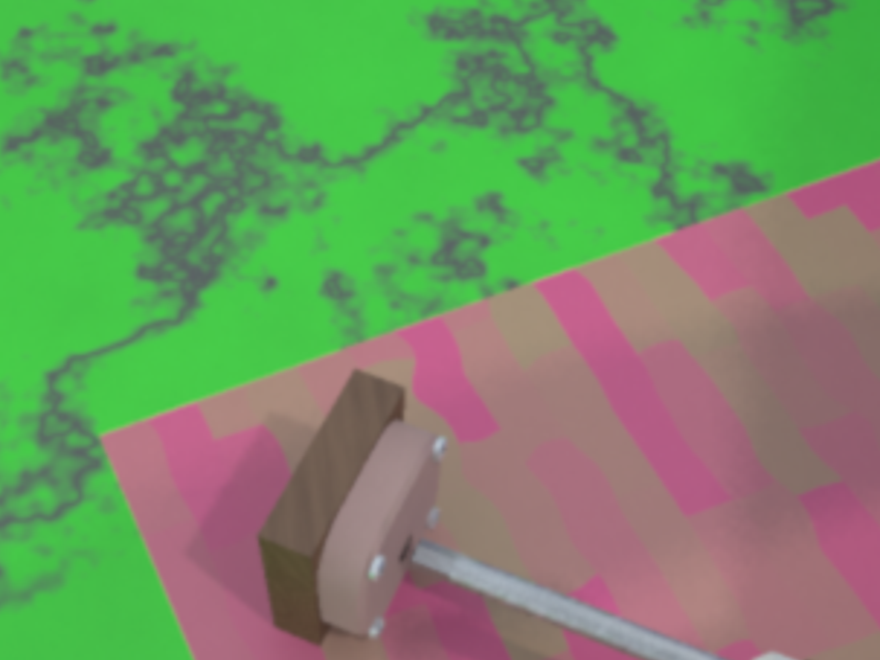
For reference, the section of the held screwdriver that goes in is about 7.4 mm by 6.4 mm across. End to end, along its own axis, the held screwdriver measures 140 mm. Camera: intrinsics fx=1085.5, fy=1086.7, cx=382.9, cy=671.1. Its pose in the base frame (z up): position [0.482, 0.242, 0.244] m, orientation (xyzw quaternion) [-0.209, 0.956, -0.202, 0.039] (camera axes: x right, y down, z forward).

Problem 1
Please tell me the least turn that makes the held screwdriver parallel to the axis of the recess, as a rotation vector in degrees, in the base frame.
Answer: [0, 0, 0]
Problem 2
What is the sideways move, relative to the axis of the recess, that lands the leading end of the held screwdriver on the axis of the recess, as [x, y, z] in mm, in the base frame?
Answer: [0.0, 0.0, 0.0]
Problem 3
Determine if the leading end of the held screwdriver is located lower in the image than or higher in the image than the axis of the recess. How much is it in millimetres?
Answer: 0.0 mm
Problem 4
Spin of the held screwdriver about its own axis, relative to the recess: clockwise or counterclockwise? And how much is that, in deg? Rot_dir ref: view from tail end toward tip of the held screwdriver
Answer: Can't tell exactly from this view: probably between 33 degrees clockwise and 10 degrees counterclockwise. I'd look again from closer, or from another side.
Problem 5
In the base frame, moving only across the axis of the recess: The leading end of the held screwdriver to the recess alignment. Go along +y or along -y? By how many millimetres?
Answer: 0.0 mm
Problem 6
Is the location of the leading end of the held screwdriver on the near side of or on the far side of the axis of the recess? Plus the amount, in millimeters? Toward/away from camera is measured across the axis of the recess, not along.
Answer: Unclear from this view: probably between 5.0 mm to the near side and 11.0 mm to the far side. I'd look again from closer, or from another side.
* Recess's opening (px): (405, 548)
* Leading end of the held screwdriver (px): (415, 552)
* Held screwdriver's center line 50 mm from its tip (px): (618, 633)
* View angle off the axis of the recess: 79 degrees
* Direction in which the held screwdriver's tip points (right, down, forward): [-0.91, -0.38, 0.16]
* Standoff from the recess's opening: 2.4 mm
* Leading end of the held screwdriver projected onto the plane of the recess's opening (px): (405, 548)
